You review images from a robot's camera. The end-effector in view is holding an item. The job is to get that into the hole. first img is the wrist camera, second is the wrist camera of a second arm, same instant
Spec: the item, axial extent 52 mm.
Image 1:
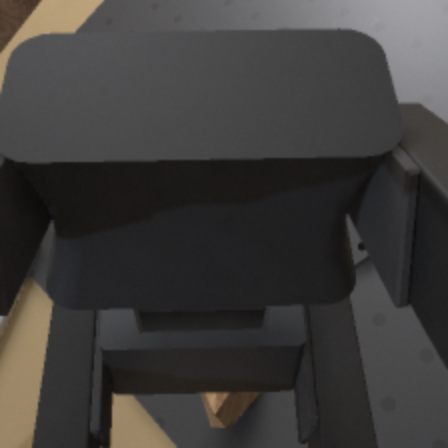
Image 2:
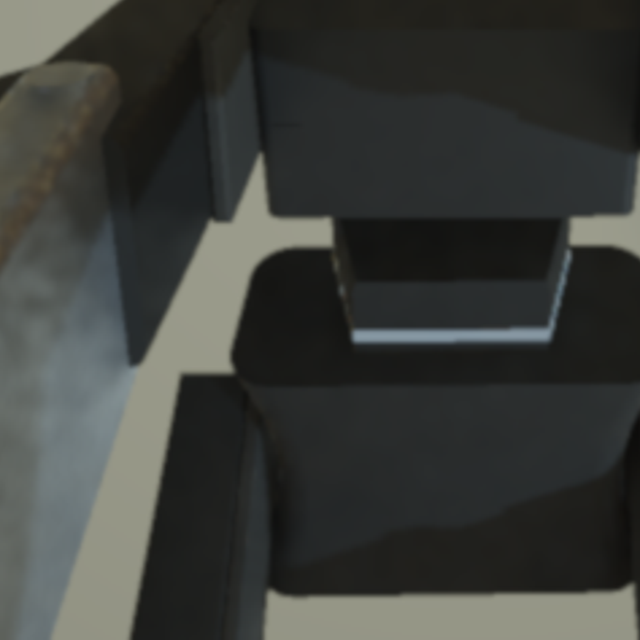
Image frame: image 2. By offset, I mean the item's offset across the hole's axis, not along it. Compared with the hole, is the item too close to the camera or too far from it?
Too close
